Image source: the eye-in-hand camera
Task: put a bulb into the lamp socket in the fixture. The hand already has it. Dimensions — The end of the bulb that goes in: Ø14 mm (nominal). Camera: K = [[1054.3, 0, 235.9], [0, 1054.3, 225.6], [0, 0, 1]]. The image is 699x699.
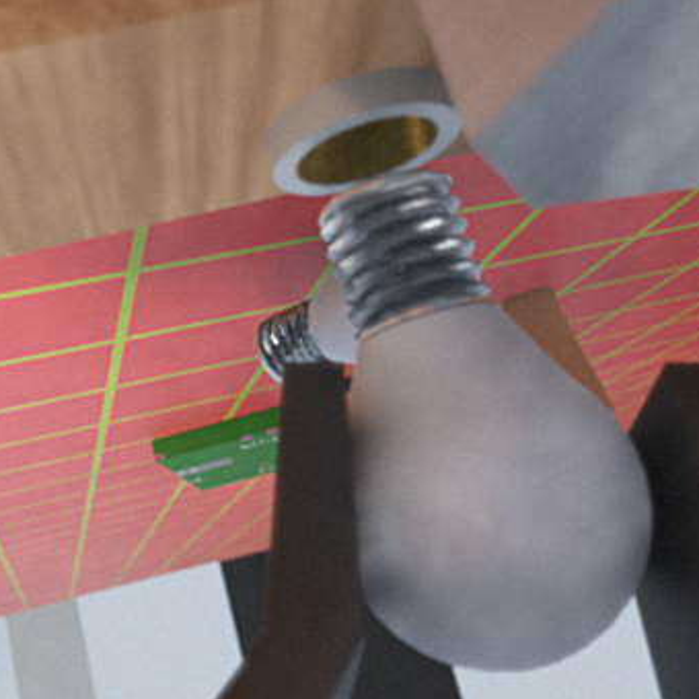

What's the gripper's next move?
It's lined up and straight, so guide it straight in.

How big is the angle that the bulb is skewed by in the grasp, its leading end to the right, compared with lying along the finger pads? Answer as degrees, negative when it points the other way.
-15

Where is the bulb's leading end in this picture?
(382, 198)

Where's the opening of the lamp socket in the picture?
(367, 152)

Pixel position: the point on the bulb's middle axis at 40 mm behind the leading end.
(523, 613)

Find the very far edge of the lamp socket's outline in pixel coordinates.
(375, 176)

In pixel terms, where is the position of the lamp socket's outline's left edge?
(296, 175)

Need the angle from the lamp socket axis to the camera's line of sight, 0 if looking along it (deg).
68°

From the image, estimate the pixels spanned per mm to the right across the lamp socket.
10.0

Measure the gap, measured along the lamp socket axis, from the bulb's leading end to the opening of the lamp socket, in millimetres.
5.2 mm

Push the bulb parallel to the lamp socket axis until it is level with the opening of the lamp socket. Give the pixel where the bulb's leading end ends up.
(367, 152)

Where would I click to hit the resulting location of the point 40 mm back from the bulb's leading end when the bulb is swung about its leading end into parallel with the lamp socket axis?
(518, 614)

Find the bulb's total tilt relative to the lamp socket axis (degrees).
1°
